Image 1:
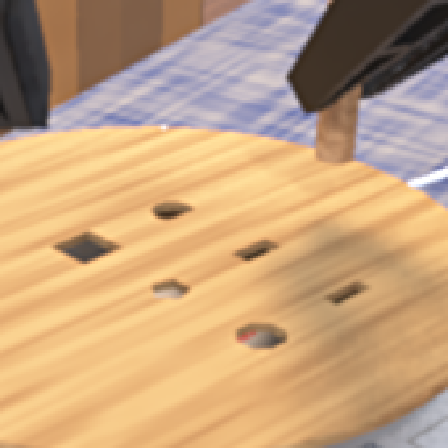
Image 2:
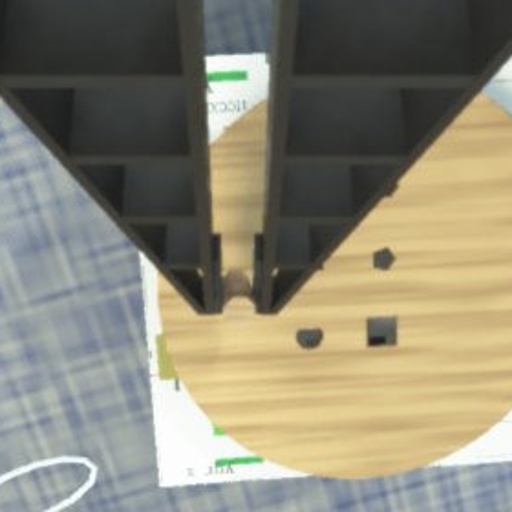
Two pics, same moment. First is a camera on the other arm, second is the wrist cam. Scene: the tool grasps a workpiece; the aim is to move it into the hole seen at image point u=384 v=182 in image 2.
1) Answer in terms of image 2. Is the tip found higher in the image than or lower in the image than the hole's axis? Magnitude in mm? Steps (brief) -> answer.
Tip at [235, 282], hole at [384, 182]
Gap along the axis ≈ 10.6 mm
Pushed straight in, it lands at [232, 272]
Its miss has a component of 88.0 px toward the bottom of the picture
Scale that way ≈ 3.92 px/mm
Offset = 88.0 / 3.92 = 22.4 mm
Final answer: Lower, 22.4 mm

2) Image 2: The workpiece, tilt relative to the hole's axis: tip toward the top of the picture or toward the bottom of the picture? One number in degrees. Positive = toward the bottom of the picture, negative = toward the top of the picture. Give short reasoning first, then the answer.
Tip at [235, 282]
20 mm back along its center line: [238, 303]
If it were straight, that would be at [241, 304]
The difference has a component of 1.1 px toward the top of the picture
At about 4.32 px/mm, that's 1.1 / 4.32 = 0.3 mm
Its tail end leans asin(0.3 / 20) = 1° that way, so its tip points toward the bottom of the picture
Final answer: +1

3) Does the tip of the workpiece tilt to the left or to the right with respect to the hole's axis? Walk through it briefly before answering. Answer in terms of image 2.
Tip at [235, 282]
20 mm back along its center line: [238, 303]
If it were straight, that would be at [241, 304]
The difference has a component of 2.9 px to the left
At about 4.46 px/mm, that's 2.9 / 4.46 = 0.7 mm
Its tail end leans asin(0.7 / 20) = 2° that way, so its tip points to the right
Final answer: Right
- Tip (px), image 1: [334, 156]
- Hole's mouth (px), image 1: [261, 335]
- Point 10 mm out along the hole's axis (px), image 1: [263, 277]
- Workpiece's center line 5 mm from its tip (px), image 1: [336, 128]
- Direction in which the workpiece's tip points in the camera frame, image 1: [-0.07, 0.89, 0.44]
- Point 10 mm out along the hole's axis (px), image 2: [394, 188]
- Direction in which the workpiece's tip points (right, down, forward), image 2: [-0.04, -0.33, 0.94]
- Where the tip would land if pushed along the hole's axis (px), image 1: [330, 212]
